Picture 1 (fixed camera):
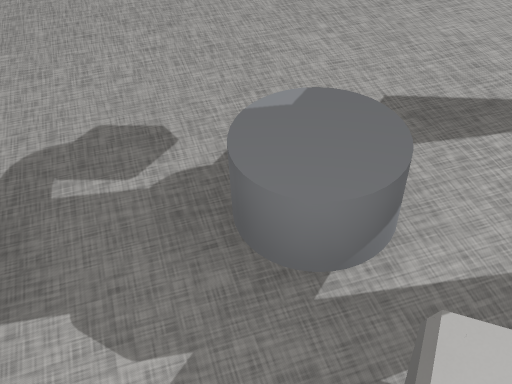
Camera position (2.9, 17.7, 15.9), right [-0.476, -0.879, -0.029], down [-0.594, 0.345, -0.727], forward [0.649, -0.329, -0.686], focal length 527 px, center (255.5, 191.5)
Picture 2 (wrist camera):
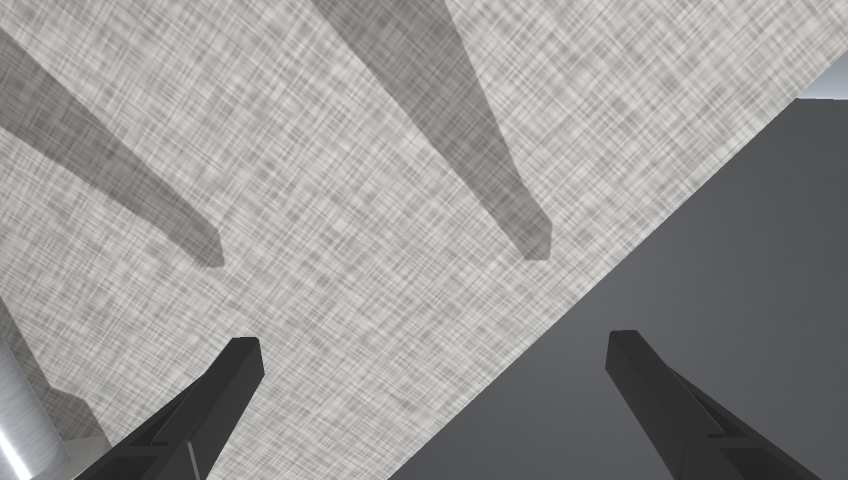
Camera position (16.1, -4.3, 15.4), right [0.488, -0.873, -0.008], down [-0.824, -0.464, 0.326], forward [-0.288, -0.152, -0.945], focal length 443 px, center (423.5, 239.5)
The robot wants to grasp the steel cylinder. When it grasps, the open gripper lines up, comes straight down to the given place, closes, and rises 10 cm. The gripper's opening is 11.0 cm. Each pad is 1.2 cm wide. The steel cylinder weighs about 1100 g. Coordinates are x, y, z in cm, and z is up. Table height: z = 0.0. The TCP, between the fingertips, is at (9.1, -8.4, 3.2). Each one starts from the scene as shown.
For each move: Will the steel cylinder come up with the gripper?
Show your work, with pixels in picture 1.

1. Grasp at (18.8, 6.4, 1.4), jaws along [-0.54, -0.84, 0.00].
Open fingertips: (197, 128) and (440, 134)
Their height above the table: 1.4 cm
Way in: clear.
The fingers overlap it by 2.3 cm from their tips.
They meet a corner or a slope.
That's too steep for friction to hold.
Answer: No.

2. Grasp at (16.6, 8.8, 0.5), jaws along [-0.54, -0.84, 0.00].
Open fingertips: (170, 188) and (429, 196)
Their height above the table: 0.5 cm
Way in: clear.
The fingers overlap it by 3.2 cm from their tips.
Width at the pads: 6.9 cm
Once gripped, the pads press on it head-on.
Weight: about 1100 g
Center of mass: (316, 174), 0.4 cm horizontally from the middle of where it's gripped
The pads can hold that.
Answer: Yes.
